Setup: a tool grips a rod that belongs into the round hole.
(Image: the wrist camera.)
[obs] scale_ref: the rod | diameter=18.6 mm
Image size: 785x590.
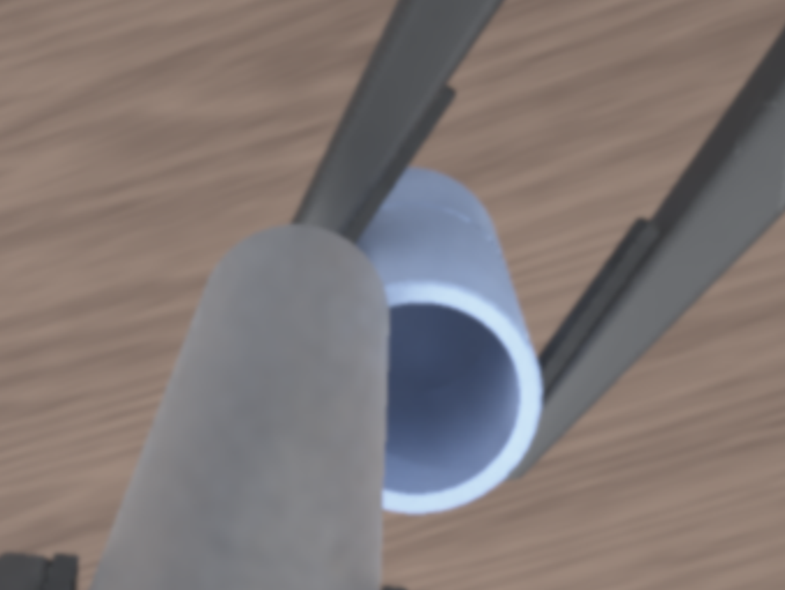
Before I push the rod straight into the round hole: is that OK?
Not yet. Shift the rod 12.0 mm right and 9.4 mm farther from the camera. Then guide it straight in.
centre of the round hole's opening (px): [418, 399]
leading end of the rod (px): [294, 317]
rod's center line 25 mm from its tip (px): [279, 387]
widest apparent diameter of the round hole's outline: 205 px
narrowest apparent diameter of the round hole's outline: 191 px
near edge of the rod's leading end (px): [290, 224]
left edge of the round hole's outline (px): [316, 403]
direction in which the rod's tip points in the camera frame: [0.16, -0.36, 0.92]
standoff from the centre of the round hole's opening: 1.6 mm
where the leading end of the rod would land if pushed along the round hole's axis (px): [294, 313]
